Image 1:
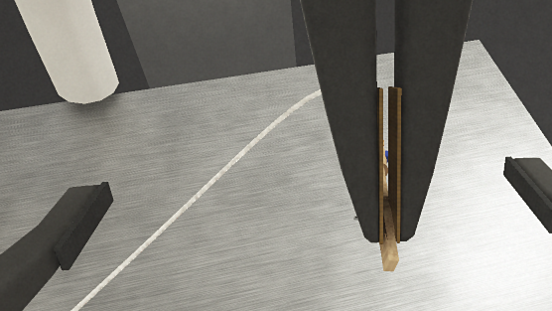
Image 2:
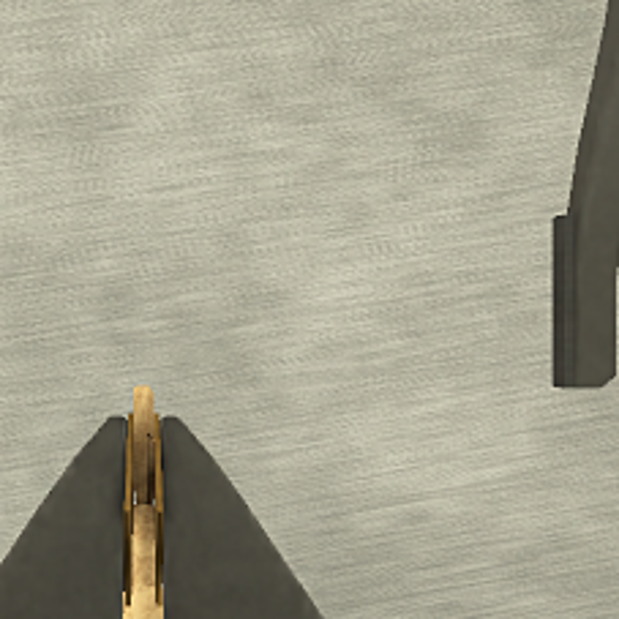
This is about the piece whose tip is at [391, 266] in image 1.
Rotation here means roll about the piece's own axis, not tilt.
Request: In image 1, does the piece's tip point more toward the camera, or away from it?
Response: toward
